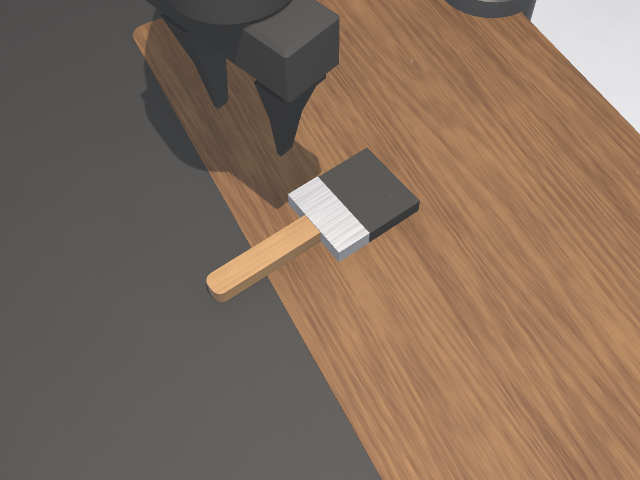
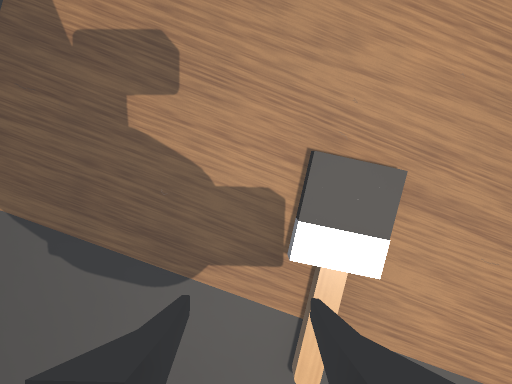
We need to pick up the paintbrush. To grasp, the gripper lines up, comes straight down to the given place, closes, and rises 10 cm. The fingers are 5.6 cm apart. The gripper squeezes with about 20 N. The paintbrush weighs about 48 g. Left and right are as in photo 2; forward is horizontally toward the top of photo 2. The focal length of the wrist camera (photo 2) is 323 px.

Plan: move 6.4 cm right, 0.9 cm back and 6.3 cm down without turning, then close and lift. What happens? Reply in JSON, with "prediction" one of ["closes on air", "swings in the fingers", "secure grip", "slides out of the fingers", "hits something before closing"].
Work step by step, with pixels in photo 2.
Open fingertips: (305, 274) and (390, 277)
Their height above the table: 0.7 cm
Way in: clear.
The fingers overlap it by 0.6 cm from their tips.
Width at the pads: 4.0 cm
Once gripped, the pads press on it about 10° from head-on.
Weight: about 48 g
Center of mass: (336, 251), 1.6 cm horizontally from the middle of where it's gripped
The pads can hold that.
Answer: {"prediction": "secure grip"}

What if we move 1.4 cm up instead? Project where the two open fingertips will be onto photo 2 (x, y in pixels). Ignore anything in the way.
(183, 319) and (316, 322)

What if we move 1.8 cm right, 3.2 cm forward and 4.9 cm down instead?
(234, 216) and (326, 219)
